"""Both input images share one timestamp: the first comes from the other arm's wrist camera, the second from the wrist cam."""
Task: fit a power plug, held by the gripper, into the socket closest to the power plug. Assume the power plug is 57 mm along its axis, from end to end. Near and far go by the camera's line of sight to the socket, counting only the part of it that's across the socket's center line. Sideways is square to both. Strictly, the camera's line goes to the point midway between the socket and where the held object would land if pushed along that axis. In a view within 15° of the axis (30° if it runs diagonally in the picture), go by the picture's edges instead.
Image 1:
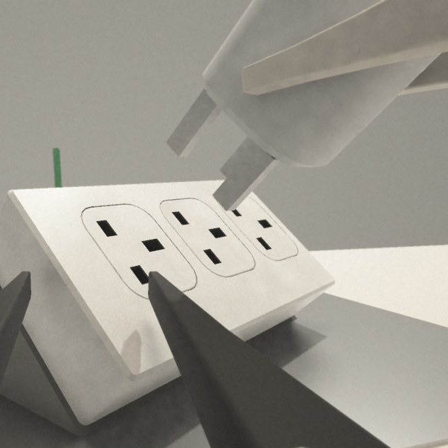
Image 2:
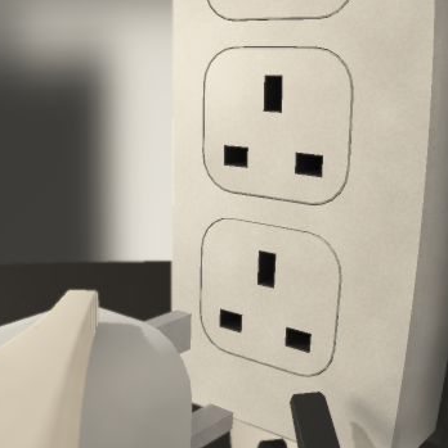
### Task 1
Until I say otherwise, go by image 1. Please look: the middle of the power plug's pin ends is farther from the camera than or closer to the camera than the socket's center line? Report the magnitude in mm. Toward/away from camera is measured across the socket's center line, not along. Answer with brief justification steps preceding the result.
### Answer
Image 1: tip at (216, 176), socket at (140, 247)
Image 2: tip at (184, 361), socket at (265, 296)
Let g be the gap along the axis, d the offset away from image 1's camera, and s the offset to the right in image 1
s ≈ 4.3 mm
In image 1 it looks 30.6 mm out along the axis: 0.84 g + 0.55 d - 0.01 s = 30.6
In image 2 it looks 6.7 mm across the axis (down is positive): -1.0 d + 0.09 s = 6.7
Solving: g = 40.6 mm, d = -6.3 mm
Answer: 6.3 mm closer

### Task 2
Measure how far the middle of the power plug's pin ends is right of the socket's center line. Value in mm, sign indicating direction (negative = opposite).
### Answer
4.3
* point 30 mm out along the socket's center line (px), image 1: (189, 187)
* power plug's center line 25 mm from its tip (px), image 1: (276, 104)
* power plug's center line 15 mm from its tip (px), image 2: (136, 382)
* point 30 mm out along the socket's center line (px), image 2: (193, 324)
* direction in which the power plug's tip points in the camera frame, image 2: [0.66, -0.29, 0.69]
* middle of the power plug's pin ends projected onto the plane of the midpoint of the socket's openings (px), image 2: (284, 316)
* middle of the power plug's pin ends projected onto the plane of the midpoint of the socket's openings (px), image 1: (143, 262)
